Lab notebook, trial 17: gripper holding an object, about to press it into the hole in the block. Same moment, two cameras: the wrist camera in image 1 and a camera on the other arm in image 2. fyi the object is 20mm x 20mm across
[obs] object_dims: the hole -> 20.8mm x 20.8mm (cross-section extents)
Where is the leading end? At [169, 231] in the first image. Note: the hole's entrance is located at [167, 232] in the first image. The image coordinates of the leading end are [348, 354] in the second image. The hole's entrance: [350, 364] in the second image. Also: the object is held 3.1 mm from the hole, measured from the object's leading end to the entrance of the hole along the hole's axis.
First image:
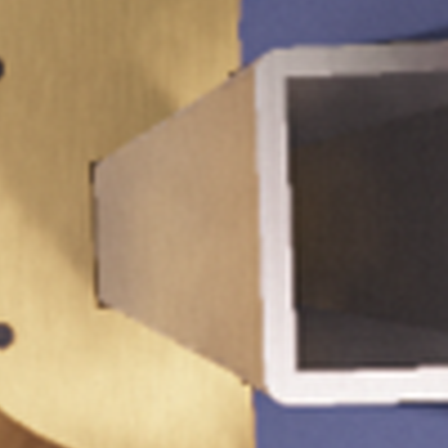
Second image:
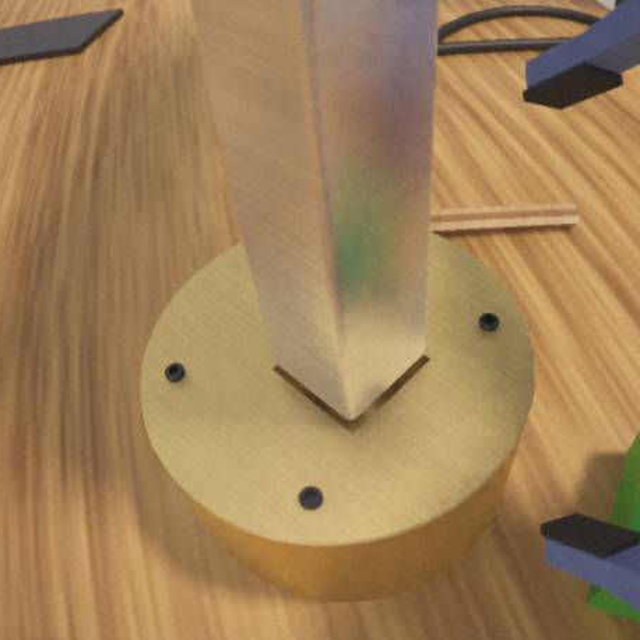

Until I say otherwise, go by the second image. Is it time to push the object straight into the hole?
Yes. It's lined up and straight, so push it straight in.
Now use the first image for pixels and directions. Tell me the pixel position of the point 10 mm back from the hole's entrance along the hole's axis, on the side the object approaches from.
[177, 230]
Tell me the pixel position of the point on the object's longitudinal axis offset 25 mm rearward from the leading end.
[198, 230]
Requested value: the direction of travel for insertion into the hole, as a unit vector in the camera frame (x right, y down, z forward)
[0.04, -0.01, 1.00]
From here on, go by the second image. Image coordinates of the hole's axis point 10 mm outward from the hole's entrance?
[346, 329]
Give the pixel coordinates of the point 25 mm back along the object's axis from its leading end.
[337, 253]
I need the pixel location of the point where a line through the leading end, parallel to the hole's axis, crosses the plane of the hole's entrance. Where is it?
[350, 364]
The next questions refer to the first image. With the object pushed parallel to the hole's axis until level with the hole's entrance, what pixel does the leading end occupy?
[166, 231]
